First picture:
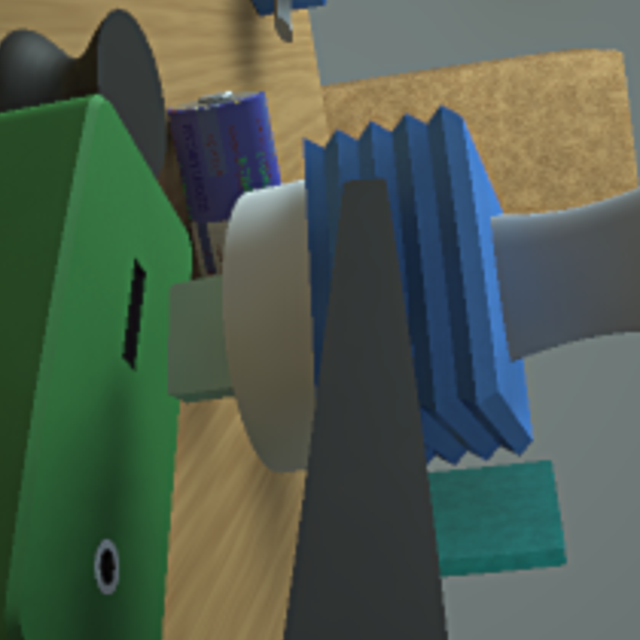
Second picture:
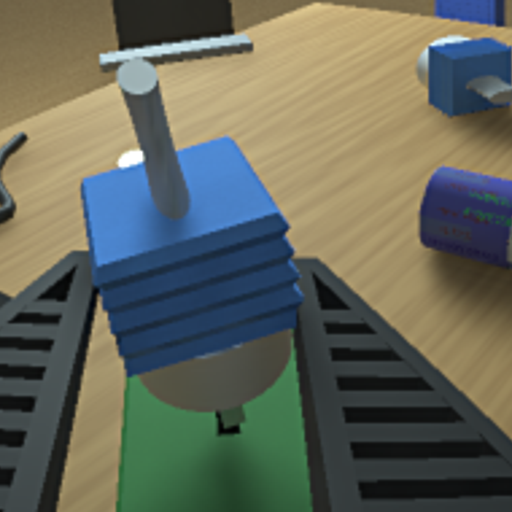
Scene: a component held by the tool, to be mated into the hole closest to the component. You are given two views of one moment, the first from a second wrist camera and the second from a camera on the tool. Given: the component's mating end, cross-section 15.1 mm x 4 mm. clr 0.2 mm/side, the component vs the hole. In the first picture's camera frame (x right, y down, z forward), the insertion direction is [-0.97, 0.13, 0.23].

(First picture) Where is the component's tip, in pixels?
(175, 344)
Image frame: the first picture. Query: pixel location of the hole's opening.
(134, 313)
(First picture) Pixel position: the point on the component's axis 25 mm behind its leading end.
(360, 312)
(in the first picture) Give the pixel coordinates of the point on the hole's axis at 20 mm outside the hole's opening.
(279, 297)
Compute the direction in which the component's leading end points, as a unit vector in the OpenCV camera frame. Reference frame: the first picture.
[-0.92, 0.20, 0.33]
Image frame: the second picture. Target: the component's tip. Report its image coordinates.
(226, 400)
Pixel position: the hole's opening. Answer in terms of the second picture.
(226, 407)
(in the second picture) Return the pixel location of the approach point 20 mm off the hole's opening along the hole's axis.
(218, 321)
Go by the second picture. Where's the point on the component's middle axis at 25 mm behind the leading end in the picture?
(195, 286)
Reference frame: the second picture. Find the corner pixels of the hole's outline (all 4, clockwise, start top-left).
(213, 383), (235, 381), (240, 433), (217, 436)
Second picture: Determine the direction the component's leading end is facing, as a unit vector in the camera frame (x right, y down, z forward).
[0.26, 0.86, 0.44]
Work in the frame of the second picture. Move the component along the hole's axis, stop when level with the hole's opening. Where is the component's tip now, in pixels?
(229, 425)
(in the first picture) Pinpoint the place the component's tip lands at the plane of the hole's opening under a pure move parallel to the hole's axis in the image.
(131, 348)
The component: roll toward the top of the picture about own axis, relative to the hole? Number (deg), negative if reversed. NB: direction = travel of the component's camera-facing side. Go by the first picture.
-9
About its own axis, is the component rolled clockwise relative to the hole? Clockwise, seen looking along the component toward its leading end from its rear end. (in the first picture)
no
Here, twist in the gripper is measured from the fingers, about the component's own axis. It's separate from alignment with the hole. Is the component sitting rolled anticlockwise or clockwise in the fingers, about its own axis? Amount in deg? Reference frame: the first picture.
12° anticlockwise
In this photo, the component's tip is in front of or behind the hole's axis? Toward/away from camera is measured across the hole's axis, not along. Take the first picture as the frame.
in front
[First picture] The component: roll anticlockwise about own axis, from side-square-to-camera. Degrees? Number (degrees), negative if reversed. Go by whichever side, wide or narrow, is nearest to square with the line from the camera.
-22
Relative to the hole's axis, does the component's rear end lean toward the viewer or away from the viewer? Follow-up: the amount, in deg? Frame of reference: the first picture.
7° toward
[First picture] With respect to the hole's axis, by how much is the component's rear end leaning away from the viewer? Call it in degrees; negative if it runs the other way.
-7
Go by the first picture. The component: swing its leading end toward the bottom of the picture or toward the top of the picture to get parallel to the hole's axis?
up
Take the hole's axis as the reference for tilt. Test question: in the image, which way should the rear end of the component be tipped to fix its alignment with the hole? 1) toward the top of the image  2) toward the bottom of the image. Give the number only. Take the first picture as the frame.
2
